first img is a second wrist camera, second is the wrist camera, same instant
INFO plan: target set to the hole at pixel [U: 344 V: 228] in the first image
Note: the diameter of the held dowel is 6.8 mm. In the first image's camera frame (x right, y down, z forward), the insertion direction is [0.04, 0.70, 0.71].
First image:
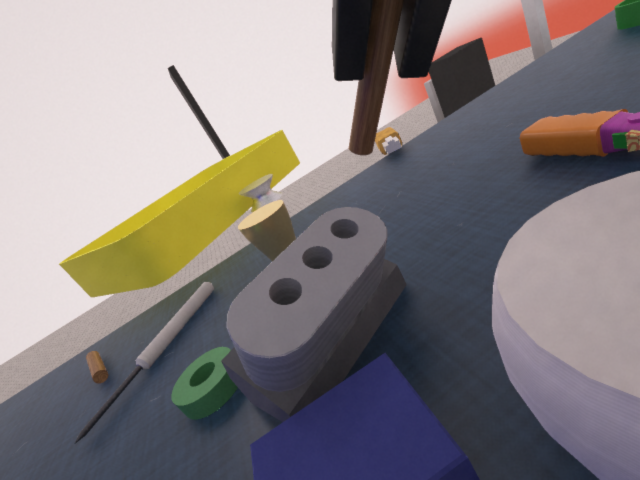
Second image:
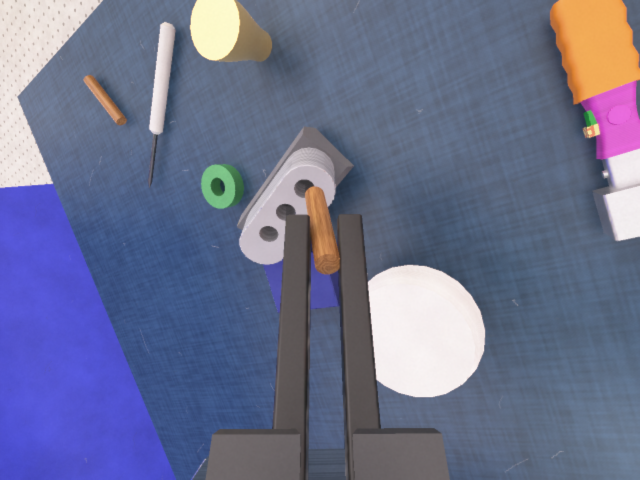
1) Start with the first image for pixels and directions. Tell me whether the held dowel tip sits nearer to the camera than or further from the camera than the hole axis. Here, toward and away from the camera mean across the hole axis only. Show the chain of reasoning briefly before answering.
The first image: tip at (360, 148), hole at (344, 228)
The second image: tip at (314, 195), hole at (304, 188)
Let g be the gap along the axis, d the offset away from the first image's camera, and s the offset to the right in the first image
s ≈ 3.8 mm
In the first image it looks 22.1 mm out along the axis: 0.73 g + 0.69 d - 0.02 s = 22.1
In the second image it looks 1.8 mm out along the axis: 0.45 g - 0.89 d - 0.01 s = 1.8
Solving: g = 21.9 mm, d = 9.0 mm
So: further
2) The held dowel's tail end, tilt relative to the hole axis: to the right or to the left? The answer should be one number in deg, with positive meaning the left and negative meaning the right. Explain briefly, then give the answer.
Tip at (360, 148)
30 mm back along its center line: (382, 24)
If it were straight, that would be at (367, 24)
The difference has a component of 15.7 px to the right
At about 4.7 px/mm, that's 15.7 / 4.7 = 3.3 mm
Its tail end leans asin(3.3 / 30) = 6° that way, so its tip points to the left
So: -6
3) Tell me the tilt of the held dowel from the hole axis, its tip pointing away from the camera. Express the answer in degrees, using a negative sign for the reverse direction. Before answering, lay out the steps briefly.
If it were straight, the held dowel would be seen about 60° from end-on
It's seen about 61° from end-on
Its tail end leans 61 - 60 = 1° further from the camera, so its tip points nearer to the camera
So: -1
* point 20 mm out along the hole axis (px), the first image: (345, 173)
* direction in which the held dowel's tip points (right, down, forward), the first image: [-0.07, 0.70, 0.71]
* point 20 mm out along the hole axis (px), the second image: (302, 213)
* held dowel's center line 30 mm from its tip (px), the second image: (324, 246)
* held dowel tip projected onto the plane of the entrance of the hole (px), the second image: (315, 169)
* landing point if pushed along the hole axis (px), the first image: (357, 209)
